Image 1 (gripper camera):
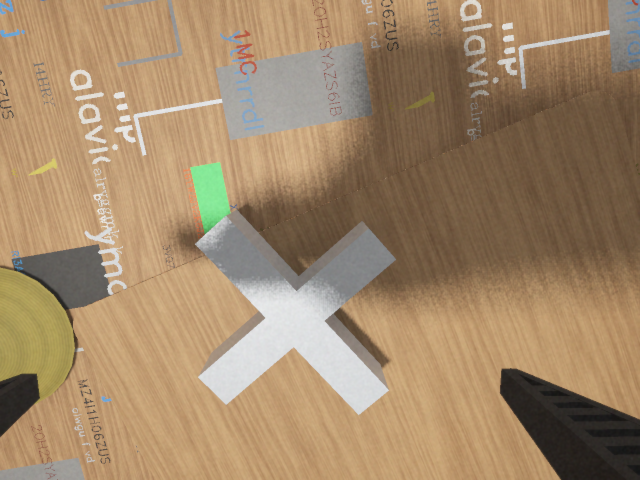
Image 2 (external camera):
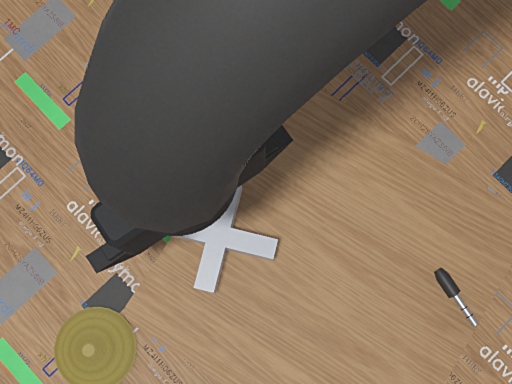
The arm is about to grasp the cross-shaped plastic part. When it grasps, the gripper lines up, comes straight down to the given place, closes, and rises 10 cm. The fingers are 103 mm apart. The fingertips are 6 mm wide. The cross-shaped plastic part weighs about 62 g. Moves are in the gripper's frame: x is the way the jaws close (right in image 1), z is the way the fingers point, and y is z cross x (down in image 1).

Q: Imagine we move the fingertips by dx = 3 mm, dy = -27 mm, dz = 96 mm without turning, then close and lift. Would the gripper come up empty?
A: Yes.

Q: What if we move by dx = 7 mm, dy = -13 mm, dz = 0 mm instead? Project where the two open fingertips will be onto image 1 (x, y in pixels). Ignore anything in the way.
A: (63, 329) and (535, 325)

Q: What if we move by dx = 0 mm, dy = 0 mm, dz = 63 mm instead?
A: (146, 300) and (428, 297)

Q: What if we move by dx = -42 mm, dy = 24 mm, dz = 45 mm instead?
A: (2, 387) and (314, 384)

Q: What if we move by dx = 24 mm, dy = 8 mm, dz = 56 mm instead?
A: (209, 326) and (501, 323)
